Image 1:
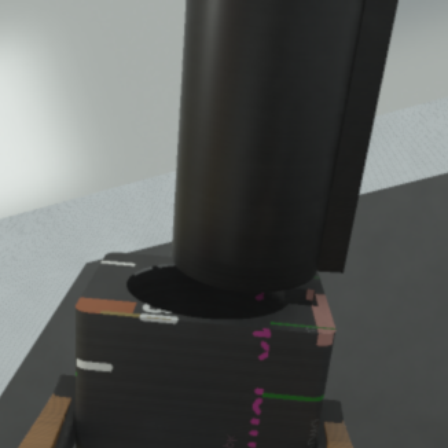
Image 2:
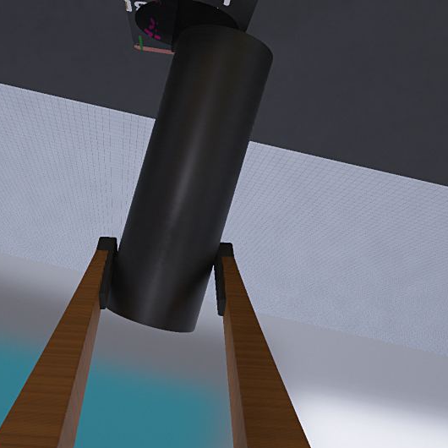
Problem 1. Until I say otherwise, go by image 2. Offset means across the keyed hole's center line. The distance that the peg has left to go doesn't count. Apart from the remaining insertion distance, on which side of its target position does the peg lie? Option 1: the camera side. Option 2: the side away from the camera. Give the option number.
2
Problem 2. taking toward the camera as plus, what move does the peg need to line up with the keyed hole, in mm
+8.8 mm
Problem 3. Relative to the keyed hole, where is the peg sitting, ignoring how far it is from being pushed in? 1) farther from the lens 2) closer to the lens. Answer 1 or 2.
1
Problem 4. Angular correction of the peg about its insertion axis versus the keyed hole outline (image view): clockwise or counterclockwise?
clockwise
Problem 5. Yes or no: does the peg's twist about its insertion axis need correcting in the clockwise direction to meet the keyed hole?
Yes
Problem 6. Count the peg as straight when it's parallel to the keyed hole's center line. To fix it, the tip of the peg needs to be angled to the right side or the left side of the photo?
It needs to be angled to the left side.
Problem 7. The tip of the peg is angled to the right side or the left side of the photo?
It is angled to the right side.
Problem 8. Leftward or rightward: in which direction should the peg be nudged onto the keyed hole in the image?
Leftward
